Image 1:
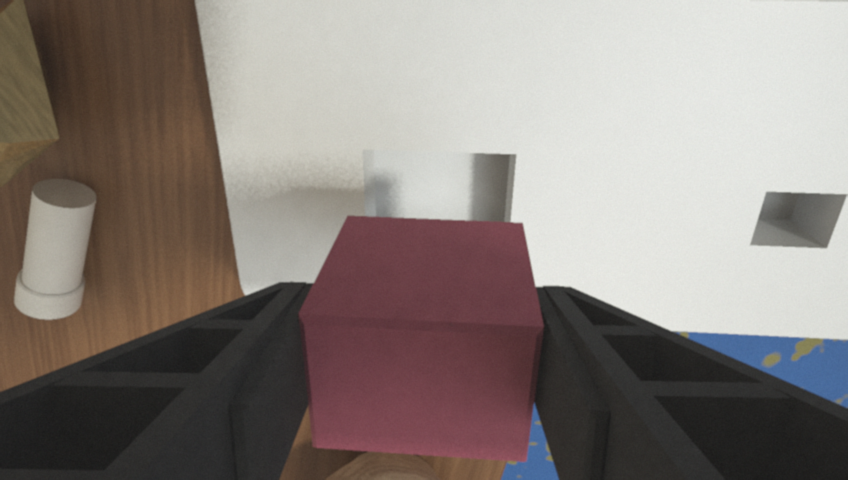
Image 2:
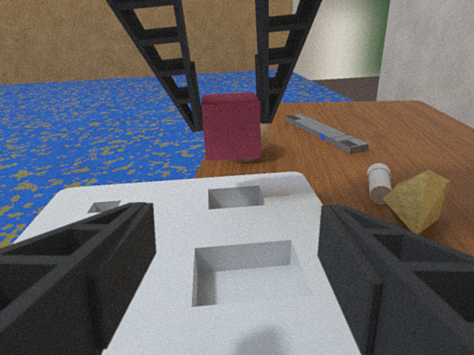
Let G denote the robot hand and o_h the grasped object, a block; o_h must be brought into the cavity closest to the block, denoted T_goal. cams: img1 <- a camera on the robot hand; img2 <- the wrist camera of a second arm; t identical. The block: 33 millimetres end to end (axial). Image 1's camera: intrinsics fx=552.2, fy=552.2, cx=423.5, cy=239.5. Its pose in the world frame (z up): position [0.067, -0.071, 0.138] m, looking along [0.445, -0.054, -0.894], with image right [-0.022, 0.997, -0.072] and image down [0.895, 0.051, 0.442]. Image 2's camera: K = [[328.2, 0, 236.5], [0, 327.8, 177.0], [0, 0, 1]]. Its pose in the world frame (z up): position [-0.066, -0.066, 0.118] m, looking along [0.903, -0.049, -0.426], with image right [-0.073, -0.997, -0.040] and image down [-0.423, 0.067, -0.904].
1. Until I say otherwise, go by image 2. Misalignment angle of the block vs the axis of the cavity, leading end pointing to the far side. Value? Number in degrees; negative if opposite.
0
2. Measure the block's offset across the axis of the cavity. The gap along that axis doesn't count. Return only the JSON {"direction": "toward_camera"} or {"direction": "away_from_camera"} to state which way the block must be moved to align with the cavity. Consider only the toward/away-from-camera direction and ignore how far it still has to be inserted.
{"direction": "toward_camera"}
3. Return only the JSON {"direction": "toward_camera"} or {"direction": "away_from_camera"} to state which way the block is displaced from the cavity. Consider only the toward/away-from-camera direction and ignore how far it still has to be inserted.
{"direction": "away_from_camera"}
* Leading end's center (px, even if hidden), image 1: [433, 273]
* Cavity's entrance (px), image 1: [437, 207]
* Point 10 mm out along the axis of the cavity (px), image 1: [435, 224]
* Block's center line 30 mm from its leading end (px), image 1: [420, 380]
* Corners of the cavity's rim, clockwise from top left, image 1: [362, 149], [516, 154], [507, 260], [366, 254]
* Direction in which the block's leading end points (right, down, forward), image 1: [0.08, -0.44, 0.89]
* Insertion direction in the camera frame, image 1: [0.07, -0.44, 0.89]
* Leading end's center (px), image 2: [231, 152]
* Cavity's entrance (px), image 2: [235, 196]
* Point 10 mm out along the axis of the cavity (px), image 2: [234, 182]
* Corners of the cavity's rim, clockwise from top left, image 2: [207, 189], [259, 185], [265, 205], [208, 209]
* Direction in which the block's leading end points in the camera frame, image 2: [0.03, 0.90, 0.43]
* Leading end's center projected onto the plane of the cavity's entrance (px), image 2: [234, 196]
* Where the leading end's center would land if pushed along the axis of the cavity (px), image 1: [440, 211]
